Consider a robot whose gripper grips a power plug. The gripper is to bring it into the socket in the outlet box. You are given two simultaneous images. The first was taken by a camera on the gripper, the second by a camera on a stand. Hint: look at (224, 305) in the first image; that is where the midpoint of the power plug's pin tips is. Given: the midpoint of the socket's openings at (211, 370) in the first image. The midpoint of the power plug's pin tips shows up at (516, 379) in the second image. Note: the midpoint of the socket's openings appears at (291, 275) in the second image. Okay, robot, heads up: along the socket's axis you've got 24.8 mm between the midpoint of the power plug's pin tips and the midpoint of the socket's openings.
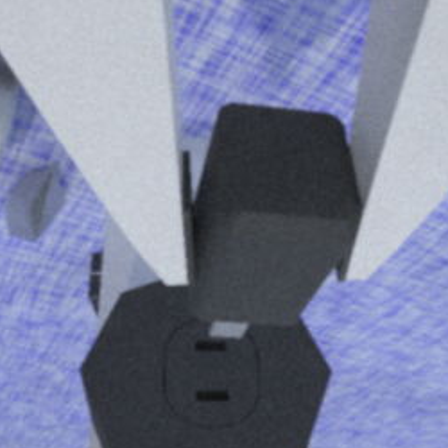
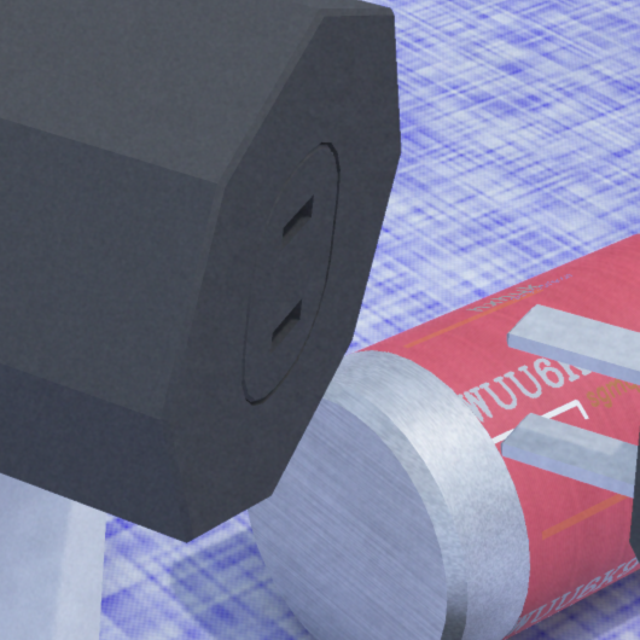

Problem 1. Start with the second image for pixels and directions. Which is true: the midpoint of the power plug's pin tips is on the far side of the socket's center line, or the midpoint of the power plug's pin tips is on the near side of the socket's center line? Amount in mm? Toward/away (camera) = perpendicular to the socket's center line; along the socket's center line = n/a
far side, 0.7 mm

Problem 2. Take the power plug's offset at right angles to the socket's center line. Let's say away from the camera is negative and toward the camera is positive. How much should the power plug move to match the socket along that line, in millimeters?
+0.7 mm

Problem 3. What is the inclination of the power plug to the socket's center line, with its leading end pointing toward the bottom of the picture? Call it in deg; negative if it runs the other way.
1

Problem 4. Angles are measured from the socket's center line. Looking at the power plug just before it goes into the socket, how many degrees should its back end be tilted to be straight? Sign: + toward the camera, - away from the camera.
-9°

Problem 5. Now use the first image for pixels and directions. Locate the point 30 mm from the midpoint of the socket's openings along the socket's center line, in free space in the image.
(220, 304)

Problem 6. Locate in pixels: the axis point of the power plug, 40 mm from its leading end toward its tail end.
(273, 196)

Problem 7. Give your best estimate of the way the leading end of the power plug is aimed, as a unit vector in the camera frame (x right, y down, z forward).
[-0.15, 0.44, 0.88]

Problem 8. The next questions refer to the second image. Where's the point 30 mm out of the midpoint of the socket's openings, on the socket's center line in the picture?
(575, 365)

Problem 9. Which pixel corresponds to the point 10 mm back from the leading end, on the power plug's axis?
(612, 408)

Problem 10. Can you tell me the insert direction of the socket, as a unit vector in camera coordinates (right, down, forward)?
[-0.87, -0.29, 0.40]

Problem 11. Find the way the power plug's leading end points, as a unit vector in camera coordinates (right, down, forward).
[-0.81, -0.25, 0.54]

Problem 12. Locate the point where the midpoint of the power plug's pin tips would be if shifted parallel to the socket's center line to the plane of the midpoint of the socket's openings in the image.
(284, 304)

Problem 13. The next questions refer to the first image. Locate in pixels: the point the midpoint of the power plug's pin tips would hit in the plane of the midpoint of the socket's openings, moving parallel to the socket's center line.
(216, 358)

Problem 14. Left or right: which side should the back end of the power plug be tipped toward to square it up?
Left

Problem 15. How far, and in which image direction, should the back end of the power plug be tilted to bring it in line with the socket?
7° to the left
